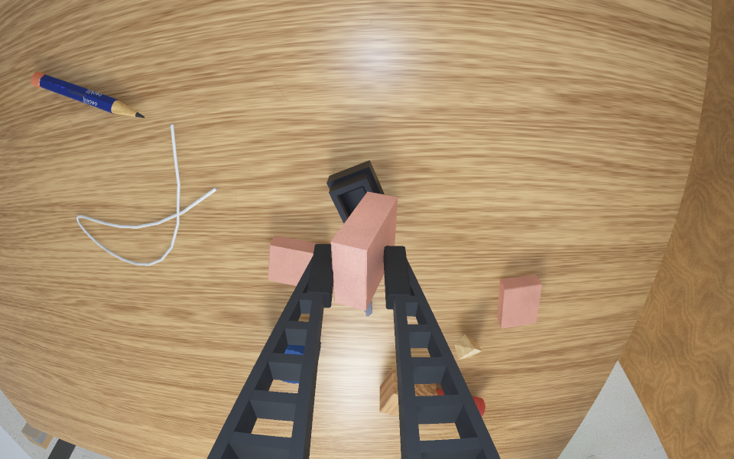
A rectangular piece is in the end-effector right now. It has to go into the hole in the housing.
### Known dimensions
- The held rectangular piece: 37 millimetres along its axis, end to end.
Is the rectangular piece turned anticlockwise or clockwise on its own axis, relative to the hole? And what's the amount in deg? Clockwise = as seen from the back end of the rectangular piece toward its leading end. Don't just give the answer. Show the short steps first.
Across its leading end, its midline runs from (368, 220) to (395, 225)
Matched to the hole, that would run from (369, 225) to (394, 220)
So it's rolled about 24° clockwise
Answer: Clockwise, 24°

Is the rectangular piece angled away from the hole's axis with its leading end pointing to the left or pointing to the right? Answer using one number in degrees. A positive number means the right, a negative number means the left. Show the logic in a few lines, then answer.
Leading end at (381, 222)
30 mm back along its center line: (356, 266)
If it were straight, that would be at (381, 262)
The difference has a component of 25.5 px to the left
At about 2.85 px/mm, that's 25.5 / 2.85 = 8.9 mm
Its back end leans asin(8.9 / 30) = 17° that way, so its leading end points to the right
Answer: 17

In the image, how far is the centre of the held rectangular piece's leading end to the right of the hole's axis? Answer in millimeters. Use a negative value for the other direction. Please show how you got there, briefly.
Leading end at (381, 222), hole at (361, 215)
Gap along the axis ≈ 46.9 mm
Pushed straight in, it lands at (381, 182)
Its miss has a component of 18.6 px to the right
Scale that way ≈ 1.86 px/mm
Offset = 18.6 / 1.86 = 10.0 mm
Answer: 10.0

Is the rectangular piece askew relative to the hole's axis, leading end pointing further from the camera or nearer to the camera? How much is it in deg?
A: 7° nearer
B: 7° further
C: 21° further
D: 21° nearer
A

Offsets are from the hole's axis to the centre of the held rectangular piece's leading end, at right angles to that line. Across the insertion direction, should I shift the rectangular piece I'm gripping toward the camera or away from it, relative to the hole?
I should shift it away from the camera.
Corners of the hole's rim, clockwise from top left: (338, 196), (362, 187), (382, 232), (359, 240)
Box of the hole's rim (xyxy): [338, 187, 382, 240]
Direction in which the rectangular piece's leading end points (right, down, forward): [0.33, -0.53, 0.78]
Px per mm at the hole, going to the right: 1.8
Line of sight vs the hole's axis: 26°
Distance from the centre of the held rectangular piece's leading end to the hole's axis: 22.2 mm
